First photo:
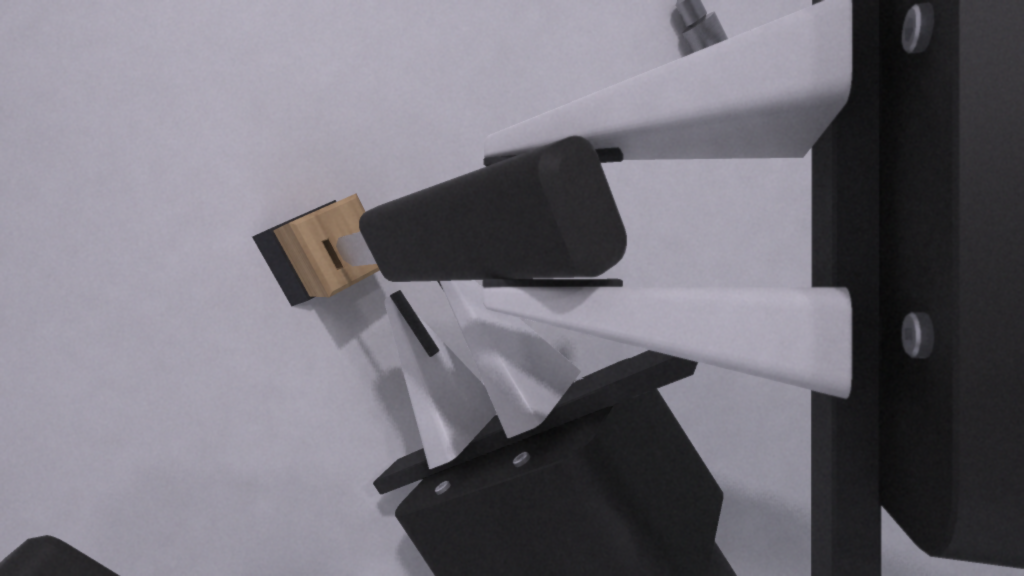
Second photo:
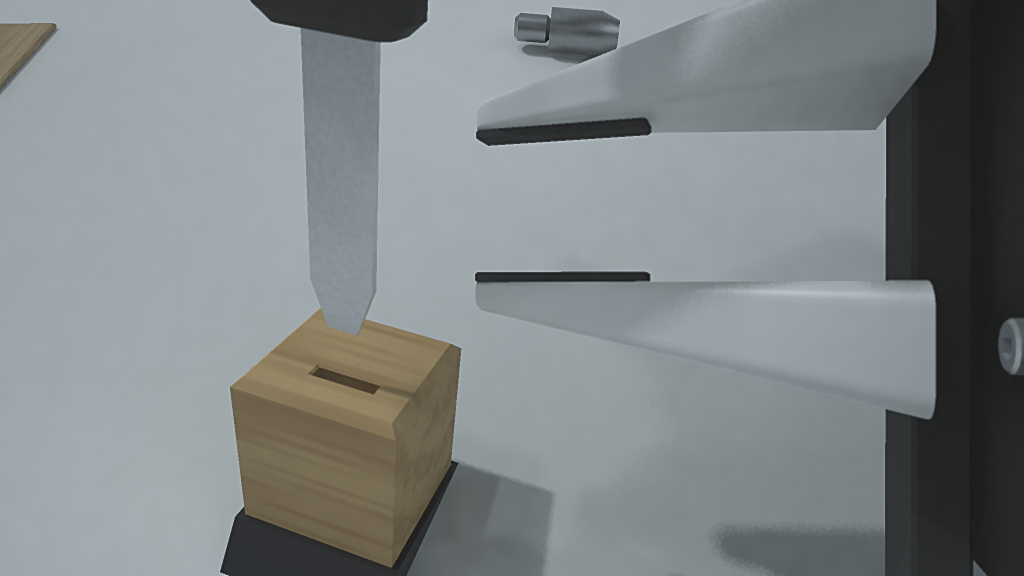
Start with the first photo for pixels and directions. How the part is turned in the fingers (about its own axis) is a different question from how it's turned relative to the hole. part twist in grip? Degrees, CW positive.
-28.6°
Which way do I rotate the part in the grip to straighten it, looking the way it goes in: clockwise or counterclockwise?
clockwise
